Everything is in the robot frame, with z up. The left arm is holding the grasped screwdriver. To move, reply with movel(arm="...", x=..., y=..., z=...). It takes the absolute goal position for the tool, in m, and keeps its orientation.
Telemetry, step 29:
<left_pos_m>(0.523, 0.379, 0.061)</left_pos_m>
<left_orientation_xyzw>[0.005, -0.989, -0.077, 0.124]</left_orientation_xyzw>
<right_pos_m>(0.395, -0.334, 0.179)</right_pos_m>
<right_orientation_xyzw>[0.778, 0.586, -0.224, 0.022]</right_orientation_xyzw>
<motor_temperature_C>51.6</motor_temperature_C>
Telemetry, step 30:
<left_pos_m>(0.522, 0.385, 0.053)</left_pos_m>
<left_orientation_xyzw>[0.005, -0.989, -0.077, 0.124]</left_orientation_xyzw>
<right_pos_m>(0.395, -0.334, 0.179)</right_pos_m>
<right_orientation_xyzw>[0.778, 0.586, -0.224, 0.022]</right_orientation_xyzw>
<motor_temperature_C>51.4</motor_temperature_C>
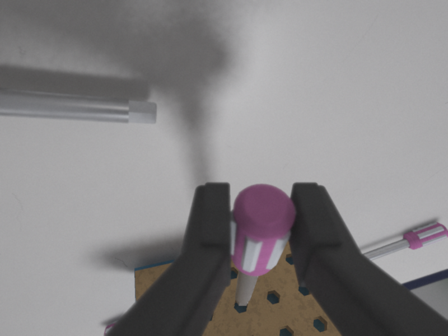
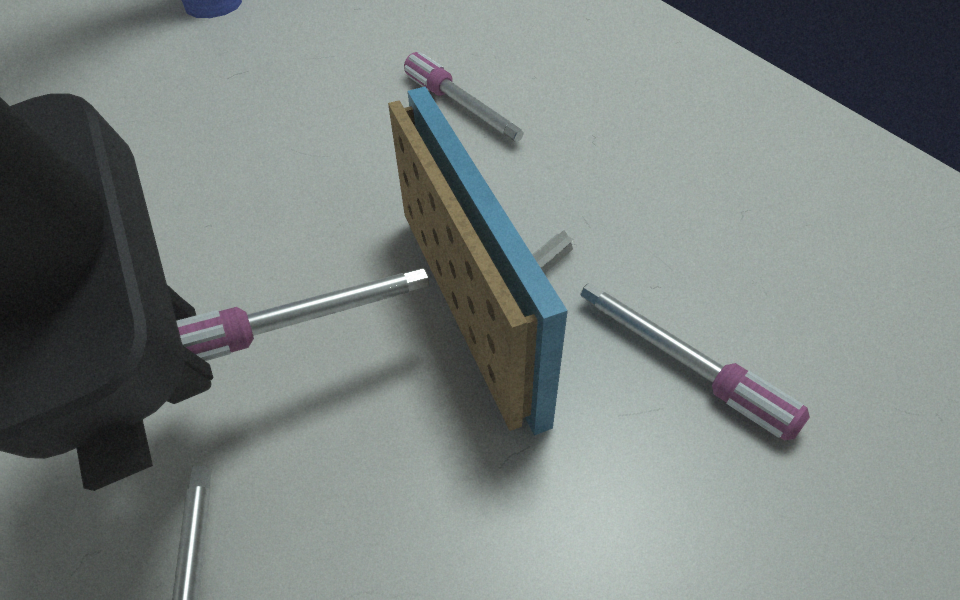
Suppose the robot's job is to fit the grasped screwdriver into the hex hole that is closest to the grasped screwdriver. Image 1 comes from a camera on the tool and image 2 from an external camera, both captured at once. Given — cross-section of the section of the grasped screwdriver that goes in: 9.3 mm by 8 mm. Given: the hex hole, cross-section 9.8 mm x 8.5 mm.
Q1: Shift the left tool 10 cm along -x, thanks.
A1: movel(arm="left", x=0.422, y=0.385, z=0.053)
